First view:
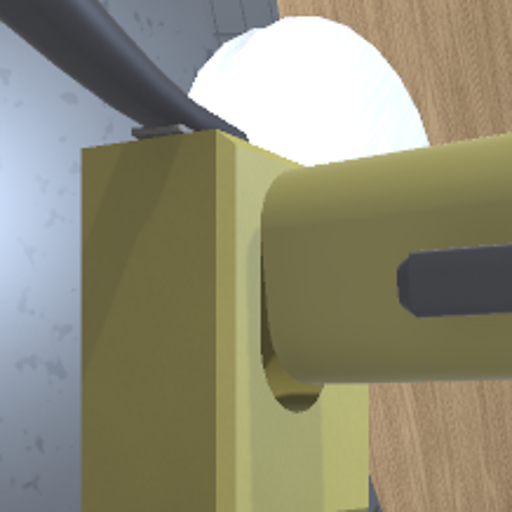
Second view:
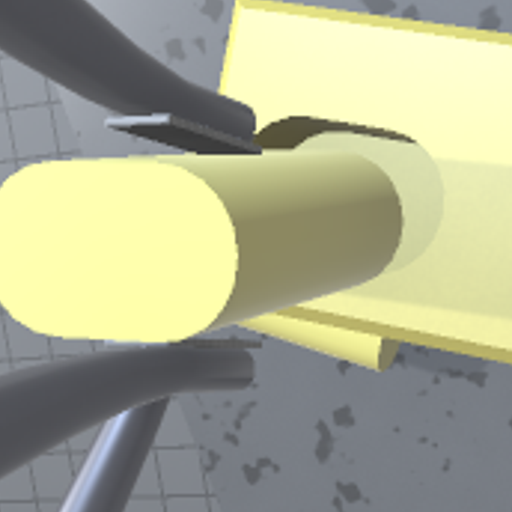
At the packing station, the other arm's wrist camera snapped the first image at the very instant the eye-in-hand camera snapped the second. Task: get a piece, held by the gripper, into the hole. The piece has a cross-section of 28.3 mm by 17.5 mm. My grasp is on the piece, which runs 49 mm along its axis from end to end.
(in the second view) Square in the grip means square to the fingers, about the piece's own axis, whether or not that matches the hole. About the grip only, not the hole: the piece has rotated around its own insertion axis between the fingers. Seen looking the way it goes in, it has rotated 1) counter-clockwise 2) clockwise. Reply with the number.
2

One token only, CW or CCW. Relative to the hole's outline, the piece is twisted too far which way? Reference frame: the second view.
CCW

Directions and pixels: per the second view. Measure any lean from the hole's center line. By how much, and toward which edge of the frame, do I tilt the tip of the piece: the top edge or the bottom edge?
8.8° toward the bottom edge

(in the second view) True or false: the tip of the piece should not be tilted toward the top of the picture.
True

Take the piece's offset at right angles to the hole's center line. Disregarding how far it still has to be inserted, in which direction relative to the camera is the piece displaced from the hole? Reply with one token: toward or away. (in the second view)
away

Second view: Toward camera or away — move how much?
2.5 mm toward the camera.

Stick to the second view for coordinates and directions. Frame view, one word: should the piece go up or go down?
up
